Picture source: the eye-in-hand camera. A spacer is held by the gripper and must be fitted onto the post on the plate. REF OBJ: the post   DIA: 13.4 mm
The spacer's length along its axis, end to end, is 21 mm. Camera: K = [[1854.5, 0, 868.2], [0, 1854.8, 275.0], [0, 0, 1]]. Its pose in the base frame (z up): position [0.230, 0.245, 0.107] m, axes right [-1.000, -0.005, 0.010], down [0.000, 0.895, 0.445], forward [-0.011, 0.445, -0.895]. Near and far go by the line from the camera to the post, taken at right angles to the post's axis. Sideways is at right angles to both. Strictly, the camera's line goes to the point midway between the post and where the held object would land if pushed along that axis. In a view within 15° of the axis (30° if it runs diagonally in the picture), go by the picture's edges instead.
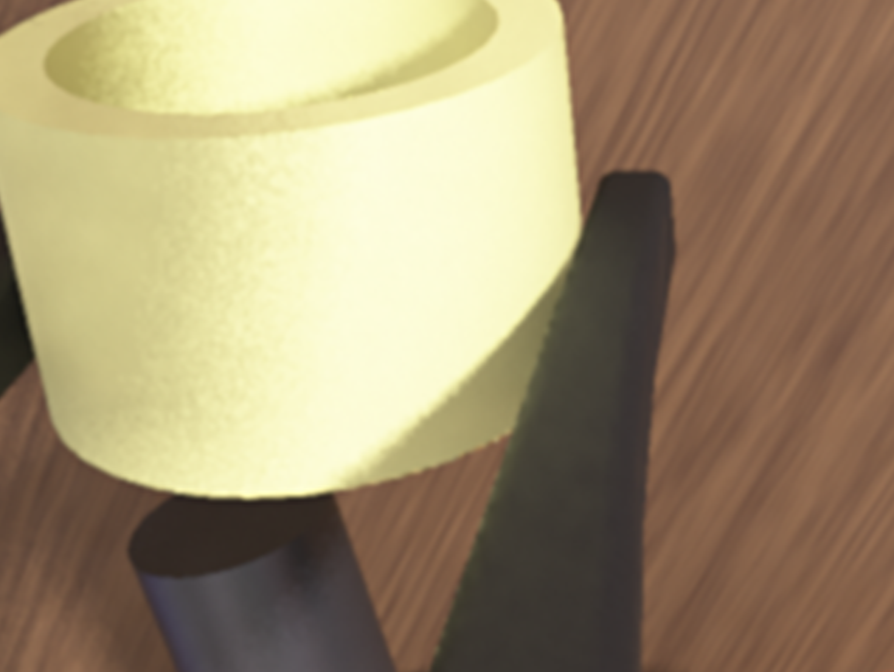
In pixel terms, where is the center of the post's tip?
(230, 517)

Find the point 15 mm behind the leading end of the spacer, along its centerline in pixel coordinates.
(293, 133)

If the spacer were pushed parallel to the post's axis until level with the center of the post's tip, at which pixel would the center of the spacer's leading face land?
(380, 510)

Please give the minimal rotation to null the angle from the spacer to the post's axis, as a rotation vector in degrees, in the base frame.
[-1, 0, 9]

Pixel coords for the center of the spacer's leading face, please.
(329, 359)

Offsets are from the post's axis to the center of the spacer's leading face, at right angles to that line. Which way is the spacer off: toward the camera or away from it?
Toward the camera, 6 mm.

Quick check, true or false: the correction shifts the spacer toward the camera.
False

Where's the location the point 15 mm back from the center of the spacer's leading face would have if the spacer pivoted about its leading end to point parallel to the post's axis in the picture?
(254, 138)

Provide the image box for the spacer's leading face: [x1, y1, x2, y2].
[51, 250, 589, 498]

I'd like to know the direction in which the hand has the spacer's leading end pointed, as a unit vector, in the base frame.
[-0.02, 1.00, 0.01]

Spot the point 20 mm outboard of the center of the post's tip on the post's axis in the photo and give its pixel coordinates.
(127, 248)

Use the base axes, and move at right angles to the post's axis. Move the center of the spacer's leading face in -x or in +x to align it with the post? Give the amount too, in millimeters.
11 mm +x

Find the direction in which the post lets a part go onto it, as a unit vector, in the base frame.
[-0.17, 0.99, 0.00]

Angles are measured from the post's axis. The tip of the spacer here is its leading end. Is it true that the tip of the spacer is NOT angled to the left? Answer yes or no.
no

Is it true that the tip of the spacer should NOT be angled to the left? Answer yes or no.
yes

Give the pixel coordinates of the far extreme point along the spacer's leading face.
(287, 259)

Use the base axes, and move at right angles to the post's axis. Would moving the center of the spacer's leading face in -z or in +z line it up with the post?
-z

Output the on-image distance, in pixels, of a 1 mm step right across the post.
16.1
